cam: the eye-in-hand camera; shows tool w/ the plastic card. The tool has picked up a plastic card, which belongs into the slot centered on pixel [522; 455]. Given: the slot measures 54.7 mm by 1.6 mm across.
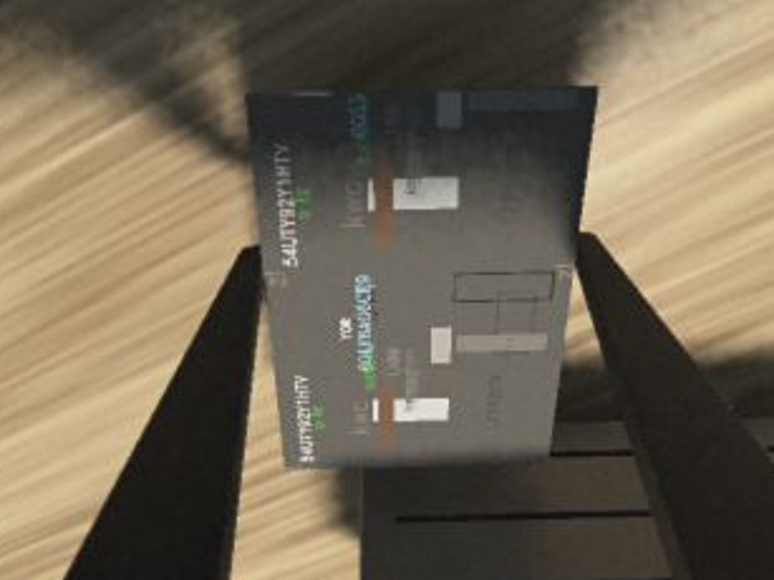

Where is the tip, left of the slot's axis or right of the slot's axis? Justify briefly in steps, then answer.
Tip at (416, 465), slot at (522, 455)
Gap along the axis ≈ 5.2 mm
Pushed straight in, it lands at (416, 482)
Its miss has a component of 104.9 px left
Scale that way ≈ 4.76 px/mm
Offset = 104.9 / 4.76 = 22.0 mm
Final answer: left

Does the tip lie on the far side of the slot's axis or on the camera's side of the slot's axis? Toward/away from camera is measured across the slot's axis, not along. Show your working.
Tip at (416, 465), slot at (522, 455)
Gap along the axis ≈ 5.2 mm
Pushed straight in, it lands at (416, 482)
Its miss has a component of 32.9 px towards the camera
Scale that way ≈ 3.55 px/mm
Offset = 32.9 / 3.55 = 9.3 mm
Final answer: camera's side

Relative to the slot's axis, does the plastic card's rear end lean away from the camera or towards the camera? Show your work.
Tip at (416, 465)
50 mm back along its center line: (419, 275)
If it were straight, that would be at (413, 268)
The difference has a component of 6.3 px towards the camera
At about 3.38 px/mm, that's 6.3 / 3.38 = 1.9 mm
Its rear end leans asin(1.9 / 50) = 2° that way, so its tip points away from the camera
Final answer: towards

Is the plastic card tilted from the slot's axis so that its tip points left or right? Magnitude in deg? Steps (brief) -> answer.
Tip at (416, 465)
50 mm back along its center line: (419, 275)
If it were straight, that would be at (413, 268)
The difference has a component of 6.7 px right
At about 5.7 px/mm, that's 6.7 / 5.7 = 1.2 mm
Its rear end leans asin(1.2 / 50) = 1° that way, so its tip points left
Final answer: left, 1°
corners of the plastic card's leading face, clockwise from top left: (291, 467), (540, 460), (540, 463), (291, 470)
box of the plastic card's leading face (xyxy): [291, 460, 540, 470]
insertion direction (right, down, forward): [0.03, 0.81, 0.58]
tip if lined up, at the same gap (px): (523, 438)
